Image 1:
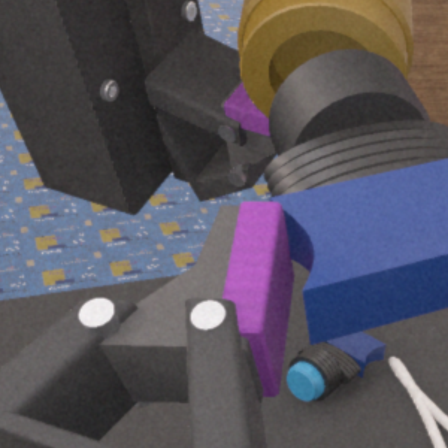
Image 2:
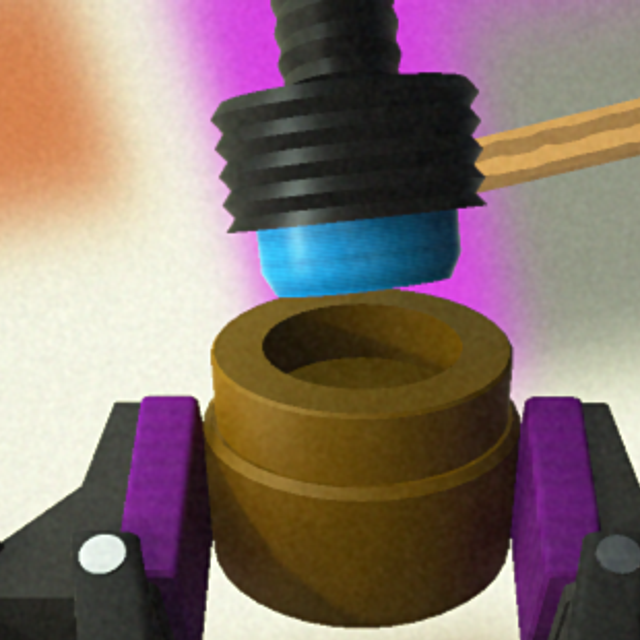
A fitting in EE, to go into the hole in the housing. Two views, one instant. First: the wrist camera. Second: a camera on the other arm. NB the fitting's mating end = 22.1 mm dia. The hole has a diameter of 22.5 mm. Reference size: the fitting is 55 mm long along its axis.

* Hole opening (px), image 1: [324, 77]
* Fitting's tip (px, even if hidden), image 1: [332, 97]
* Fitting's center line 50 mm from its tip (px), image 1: [418, 264]
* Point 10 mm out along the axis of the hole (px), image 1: [322, 109]
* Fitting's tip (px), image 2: [363, 285]
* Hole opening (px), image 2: [362, 343]
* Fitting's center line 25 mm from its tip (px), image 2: [338, 44]
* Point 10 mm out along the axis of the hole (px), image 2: [362, 257]
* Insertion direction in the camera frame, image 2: [-0.01, 0.84, 0.54]
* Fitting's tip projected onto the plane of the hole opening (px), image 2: [363, 336]
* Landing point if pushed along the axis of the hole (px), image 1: [333, 78]

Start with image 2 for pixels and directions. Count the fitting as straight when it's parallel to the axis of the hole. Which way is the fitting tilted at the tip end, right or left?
Right

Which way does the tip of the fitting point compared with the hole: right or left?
Right

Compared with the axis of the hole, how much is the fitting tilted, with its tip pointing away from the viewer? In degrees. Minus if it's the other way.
-18.2

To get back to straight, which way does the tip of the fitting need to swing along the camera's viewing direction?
Away from the camera

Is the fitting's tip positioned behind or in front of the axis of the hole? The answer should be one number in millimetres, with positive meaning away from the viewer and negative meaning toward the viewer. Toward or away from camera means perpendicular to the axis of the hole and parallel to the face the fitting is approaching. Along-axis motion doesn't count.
1.8

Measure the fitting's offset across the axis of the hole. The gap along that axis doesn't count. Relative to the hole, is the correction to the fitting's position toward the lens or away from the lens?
Toward the lens

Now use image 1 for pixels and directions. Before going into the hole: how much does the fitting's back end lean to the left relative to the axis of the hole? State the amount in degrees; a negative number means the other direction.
-17.4
